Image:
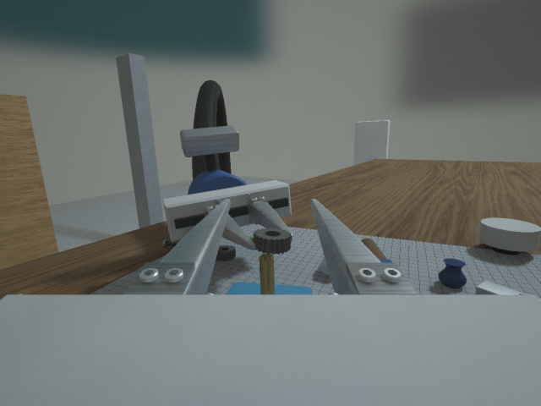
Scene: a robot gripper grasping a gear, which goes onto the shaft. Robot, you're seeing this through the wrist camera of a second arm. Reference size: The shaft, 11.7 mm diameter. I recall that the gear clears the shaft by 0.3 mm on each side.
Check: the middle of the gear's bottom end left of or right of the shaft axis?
Right

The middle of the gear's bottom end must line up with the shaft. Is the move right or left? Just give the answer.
Left

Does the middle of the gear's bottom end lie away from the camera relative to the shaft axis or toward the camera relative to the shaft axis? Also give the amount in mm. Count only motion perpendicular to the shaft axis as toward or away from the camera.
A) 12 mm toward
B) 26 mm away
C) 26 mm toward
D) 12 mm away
A

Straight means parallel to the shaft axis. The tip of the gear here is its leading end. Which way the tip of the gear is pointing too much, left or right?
It points too much to the left.

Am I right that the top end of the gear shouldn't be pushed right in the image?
Yes

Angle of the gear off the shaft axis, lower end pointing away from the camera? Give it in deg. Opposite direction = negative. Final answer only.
-1

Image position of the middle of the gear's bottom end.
x=271, y=247

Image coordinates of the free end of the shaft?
x=266, y=255

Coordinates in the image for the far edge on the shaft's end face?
x=266, y=253

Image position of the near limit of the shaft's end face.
x=266, y=257

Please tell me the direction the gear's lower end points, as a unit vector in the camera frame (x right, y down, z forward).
[-0.05, 0.98, 0.21]

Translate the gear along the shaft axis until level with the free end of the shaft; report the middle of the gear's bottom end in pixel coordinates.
x=272, y=261

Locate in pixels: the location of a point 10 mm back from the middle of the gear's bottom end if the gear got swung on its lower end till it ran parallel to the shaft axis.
x=271, y=234
